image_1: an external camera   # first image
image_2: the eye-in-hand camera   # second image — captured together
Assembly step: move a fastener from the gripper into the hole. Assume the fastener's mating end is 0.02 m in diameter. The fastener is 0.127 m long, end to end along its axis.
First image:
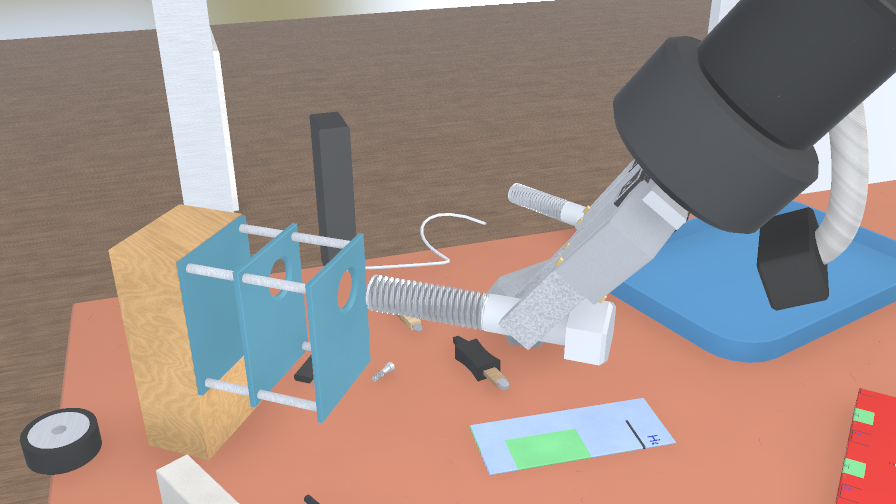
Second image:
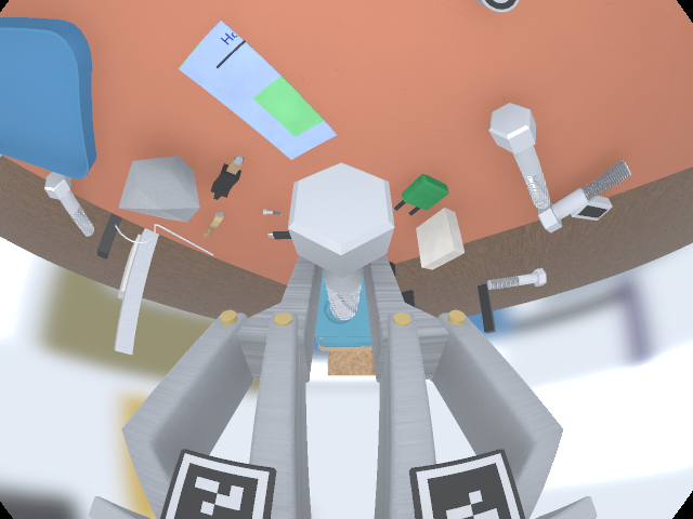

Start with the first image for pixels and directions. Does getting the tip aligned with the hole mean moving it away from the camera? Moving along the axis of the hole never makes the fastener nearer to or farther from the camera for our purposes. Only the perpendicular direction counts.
Yes

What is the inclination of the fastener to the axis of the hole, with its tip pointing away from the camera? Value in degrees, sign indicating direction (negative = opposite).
-1
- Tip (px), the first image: (372, 292)
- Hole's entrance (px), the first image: (348, 289)
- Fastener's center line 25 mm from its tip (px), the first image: (416, 299)
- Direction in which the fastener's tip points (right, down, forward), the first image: [-0.95, -0.15, 0.29]
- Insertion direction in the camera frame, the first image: [-0.94, -0.15, 0.30]
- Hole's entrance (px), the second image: (339, 308)
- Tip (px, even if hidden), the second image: (344, 307)
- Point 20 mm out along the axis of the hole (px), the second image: (339, 301)
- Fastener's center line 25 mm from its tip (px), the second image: (344, 298)
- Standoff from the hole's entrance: 16 mm
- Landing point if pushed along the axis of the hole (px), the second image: (344, 312)
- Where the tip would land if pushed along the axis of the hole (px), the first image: (344, 287)

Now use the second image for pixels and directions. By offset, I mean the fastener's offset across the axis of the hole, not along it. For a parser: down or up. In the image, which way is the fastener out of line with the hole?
down
